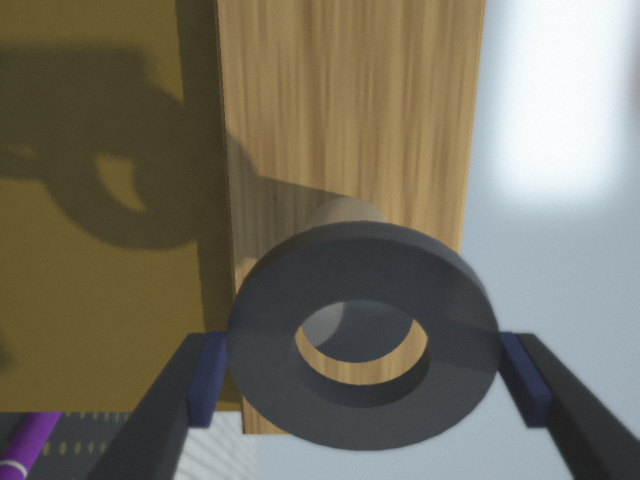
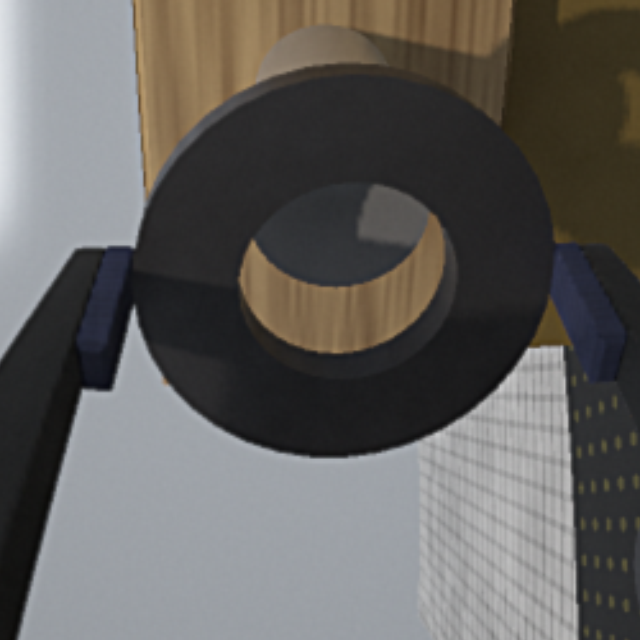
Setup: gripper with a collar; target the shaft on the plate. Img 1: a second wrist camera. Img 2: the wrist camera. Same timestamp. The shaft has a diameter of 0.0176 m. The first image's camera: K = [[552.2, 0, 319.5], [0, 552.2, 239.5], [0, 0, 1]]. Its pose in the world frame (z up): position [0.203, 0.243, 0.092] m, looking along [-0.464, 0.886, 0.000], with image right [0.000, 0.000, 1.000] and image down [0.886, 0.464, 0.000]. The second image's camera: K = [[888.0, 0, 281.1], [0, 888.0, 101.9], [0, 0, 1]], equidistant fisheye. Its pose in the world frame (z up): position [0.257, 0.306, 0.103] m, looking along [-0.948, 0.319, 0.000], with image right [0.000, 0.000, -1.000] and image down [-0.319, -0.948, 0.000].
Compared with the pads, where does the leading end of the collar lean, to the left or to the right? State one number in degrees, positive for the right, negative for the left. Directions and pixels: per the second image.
-4

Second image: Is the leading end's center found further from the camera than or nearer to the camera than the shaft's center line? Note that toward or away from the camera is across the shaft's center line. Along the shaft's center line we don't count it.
further

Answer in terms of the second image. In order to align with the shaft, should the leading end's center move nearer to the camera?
yes

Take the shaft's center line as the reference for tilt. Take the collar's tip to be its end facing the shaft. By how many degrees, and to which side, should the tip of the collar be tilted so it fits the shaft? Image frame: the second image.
5° to the right

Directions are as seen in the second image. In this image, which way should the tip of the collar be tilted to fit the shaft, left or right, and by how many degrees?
Right, 5 degrees

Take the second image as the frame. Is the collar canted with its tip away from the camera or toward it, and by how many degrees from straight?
Tip away from the camera, 7°

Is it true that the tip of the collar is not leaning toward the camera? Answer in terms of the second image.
Yes

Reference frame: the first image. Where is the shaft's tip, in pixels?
(356, 314)

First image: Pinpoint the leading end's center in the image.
(360, 335)

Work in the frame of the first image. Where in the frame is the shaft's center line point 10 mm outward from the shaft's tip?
(361, 351)

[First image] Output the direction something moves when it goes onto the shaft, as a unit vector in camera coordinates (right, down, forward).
[0.00, -0.37, 0.93]

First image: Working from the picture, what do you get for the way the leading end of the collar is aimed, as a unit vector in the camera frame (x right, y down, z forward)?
[0.07, -0.49, 0.87]

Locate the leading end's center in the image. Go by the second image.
(342, 263)

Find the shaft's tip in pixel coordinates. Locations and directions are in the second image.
(338, 210)

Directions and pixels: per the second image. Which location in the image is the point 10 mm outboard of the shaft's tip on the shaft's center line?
(345, 267)

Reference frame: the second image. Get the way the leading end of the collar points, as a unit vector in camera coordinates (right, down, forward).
[-0.07, -0.25, 0.97]

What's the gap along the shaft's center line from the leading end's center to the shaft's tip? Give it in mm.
8 mm

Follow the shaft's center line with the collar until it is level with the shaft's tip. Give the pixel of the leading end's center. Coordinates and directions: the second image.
(337, 220)

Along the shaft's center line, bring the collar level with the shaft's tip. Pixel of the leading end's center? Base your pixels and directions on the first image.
(357, 308)
